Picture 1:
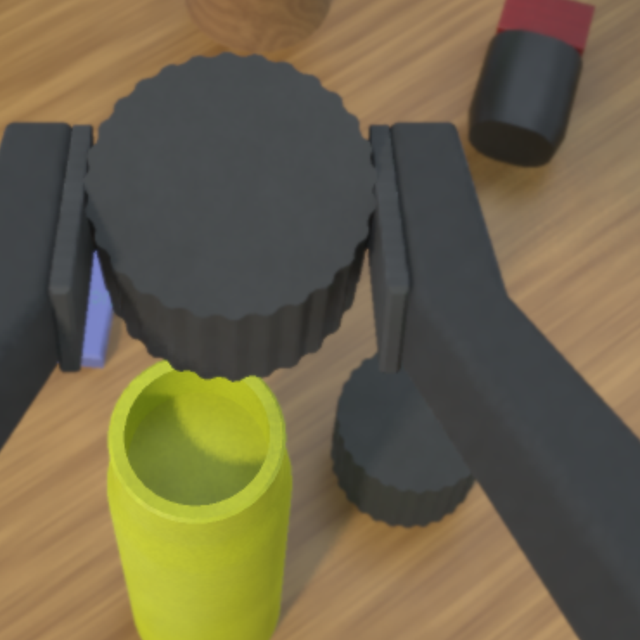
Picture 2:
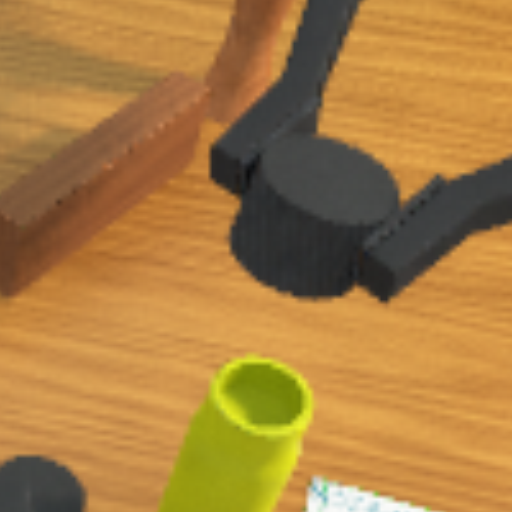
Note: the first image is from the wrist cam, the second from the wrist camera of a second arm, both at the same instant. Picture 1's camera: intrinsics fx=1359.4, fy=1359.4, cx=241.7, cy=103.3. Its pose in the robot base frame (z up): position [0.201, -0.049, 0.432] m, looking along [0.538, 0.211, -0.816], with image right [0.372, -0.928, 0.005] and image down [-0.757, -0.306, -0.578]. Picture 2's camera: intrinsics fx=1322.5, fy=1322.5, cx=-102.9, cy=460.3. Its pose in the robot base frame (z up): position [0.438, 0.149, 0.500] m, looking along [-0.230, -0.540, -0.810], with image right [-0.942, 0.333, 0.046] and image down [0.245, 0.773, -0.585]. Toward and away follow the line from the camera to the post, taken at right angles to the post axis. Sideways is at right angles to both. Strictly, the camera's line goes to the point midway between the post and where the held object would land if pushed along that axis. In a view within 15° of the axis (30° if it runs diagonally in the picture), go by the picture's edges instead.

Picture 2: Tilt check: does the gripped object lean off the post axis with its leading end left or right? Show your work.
Leading end at (294, 253)
20 mm back along its center line: (328, 182)
If it were straight, that would be at (321, 187)
The difference has a component of 5.2 px right
At about 4.79 px/mm, that's 5.2 / 4.79 = 1.1 mm
Its top leans asin(1.1 / 20) = 3° that way, so its leading end points left
Final answer: Left

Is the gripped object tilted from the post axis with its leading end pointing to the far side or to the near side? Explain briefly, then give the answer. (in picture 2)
If it were straight, the gripped object would be seen about 48° from end-on
It's seen about 55° from end-on
Its top leans 55 - 48 = 7° to the far side, so its leading end points to the near side
Final answer: Near side

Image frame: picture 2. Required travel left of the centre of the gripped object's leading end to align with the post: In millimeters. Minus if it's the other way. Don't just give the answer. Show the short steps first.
Leading end at (294, 253), post at (262, 394)
Gap along the axis ≈ 48.3 mm
Pushed straight on, it lands at (239, 388)
Its miss has a component of 23.8 px left
Scale that way ≈ 4.02 px/mm
Offset = 23.8 / 4.02 = 5.9 mm
Final answer: -5.9
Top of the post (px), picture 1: (197, 433)
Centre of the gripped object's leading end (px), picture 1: (231, 254)
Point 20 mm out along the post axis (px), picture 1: (193, 377)
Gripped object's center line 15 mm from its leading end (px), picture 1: (230, 203)
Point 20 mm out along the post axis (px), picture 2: (285, 343)
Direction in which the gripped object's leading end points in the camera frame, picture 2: [-0.14, 0.64, 0.75]
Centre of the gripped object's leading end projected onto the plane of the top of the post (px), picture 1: (232, 413)

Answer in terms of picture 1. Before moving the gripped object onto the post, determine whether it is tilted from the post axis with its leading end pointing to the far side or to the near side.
Far side

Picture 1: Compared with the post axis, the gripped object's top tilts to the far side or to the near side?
Near side
